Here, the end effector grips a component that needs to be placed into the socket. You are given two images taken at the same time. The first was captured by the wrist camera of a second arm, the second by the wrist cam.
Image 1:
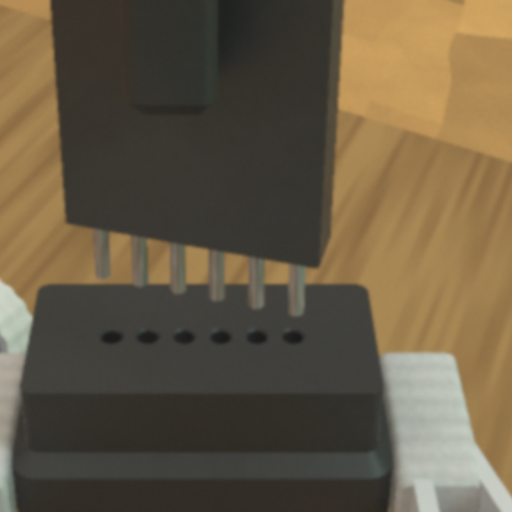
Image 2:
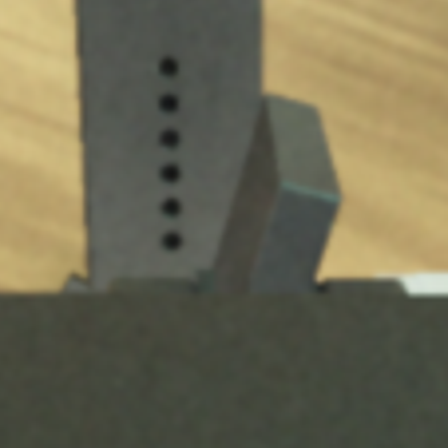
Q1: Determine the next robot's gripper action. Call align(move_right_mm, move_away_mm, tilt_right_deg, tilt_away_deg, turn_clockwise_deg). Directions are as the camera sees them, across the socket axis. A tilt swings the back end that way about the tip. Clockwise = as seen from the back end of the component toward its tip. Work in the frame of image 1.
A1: align(0.4, 7.6, 0, 0, -17)
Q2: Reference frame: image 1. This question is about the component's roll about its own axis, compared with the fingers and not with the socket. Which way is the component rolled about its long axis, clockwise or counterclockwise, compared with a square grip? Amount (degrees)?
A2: Clockwise, 16 deg
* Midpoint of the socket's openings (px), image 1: [202, 335]
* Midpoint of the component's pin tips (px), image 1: [197, 292]
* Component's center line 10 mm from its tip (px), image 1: [196, 196]
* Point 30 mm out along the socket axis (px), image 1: [201, 60]
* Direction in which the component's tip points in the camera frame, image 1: [0.00, 0.86, 0.51]
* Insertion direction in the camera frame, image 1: [0.00, 0.86, 0.51]
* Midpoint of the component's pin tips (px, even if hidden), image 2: [251, 195]
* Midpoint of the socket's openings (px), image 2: [169, 157]
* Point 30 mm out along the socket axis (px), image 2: [162, 266]
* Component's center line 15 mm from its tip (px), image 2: [257, 252]
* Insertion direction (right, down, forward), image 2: [0.03, -0.38, 0.93]
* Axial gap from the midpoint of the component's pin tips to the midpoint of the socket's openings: 11.3 mm
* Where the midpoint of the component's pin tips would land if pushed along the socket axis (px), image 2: [247, 159]
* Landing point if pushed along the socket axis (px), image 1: [198, 390]
